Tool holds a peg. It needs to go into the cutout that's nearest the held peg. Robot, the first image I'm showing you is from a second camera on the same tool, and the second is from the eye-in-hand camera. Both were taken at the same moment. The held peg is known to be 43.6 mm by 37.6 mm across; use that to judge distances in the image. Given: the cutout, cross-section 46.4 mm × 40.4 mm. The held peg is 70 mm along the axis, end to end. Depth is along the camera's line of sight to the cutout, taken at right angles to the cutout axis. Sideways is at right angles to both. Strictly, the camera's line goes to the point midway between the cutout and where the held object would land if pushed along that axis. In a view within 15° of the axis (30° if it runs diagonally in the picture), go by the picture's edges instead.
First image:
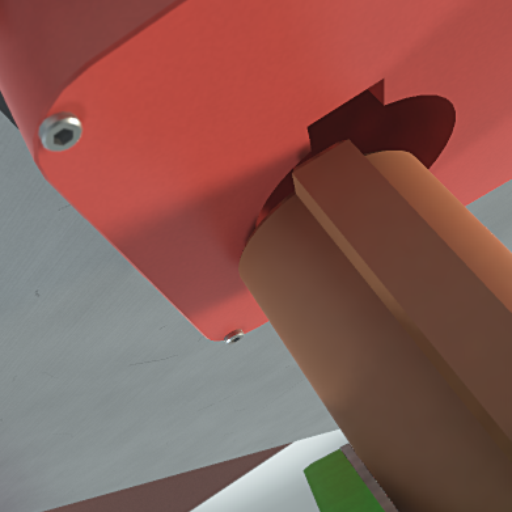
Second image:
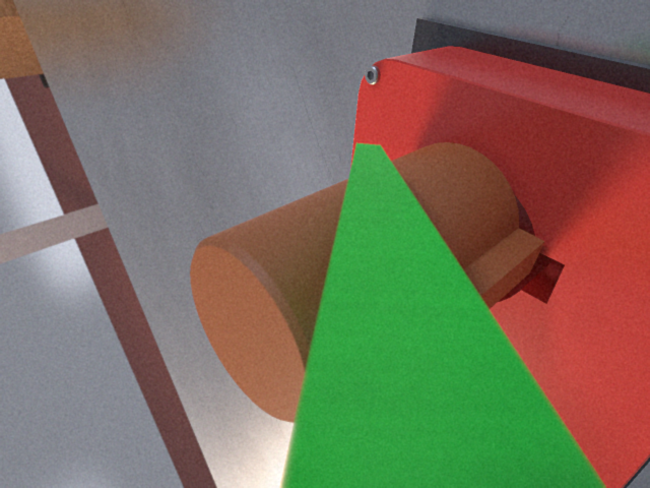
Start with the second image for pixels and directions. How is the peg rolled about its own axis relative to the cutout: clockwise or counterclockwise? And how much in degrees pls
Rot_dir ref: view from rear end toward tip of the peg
Clockwise, 2.5°

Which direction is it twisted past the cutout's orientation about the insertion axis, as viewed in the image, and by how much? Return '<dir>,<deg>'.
clockwise,2.5

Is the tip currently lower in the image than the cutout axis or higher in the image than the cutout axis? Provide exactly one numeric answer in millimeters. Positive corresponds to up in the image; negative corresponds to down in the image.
7.8

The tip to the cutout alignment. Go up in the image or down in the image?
Down

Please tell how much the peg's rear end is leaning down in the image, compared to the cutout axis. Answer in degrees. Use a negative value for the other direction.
0.5

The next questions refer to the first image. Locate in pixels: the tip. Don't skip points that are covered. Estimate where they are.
[323, 220]

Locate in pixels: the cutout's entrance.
[353, 184]

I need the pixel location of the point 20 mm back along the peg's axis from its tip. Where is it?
[394, 307]

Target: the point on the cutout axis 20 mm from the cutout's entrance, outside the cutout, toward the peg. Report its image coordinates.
[429, 271]

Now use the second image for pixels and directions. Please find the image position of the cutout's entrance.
[463, 237]

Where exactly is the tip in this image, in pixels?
[453, 210]

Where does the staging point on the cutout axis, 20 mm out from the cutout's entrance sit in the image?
[420, 265]

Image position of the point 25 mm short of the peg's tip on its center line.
[396, 244]

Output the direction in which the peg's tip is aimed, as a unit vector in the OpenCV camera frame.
[0.72, -0.37, 0.59]

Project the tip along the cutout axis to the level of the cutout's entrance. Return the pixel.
[456, 208]

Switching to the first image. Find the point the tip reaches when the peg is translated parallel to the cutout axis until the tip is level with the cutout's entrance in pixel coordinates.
[319, 215]

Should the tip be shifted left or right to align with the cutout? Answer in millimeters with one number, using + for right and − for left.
8.0

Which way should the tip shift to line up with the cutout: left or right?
Right
